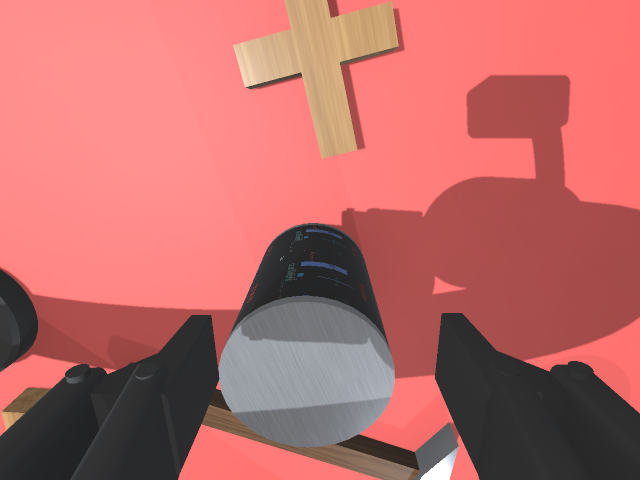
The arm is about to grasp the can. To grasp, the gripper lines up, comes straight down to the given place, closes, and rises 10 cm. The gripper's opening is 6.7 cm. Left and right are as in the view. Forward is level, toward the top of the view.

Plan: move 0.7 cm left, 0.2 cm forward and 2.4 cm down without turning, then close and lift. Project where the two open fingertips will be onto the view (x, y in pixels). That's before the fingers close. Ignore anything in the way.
[214, 304] and [399, 302]

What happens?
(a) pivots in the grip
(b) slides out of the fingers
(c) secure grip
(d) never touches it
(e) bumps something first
d

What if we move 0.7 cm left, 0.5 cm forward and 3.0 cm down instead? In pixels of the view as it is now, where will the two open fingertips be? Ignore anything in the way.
[218, 287] and [396, 285]

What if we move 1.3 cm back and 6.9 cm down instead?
[257, 286] and [393, 285]

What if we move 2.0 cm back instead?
[221, 401] and [431, 400]

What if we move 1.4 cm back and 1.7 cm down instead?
[232, 353] and [419, 351]
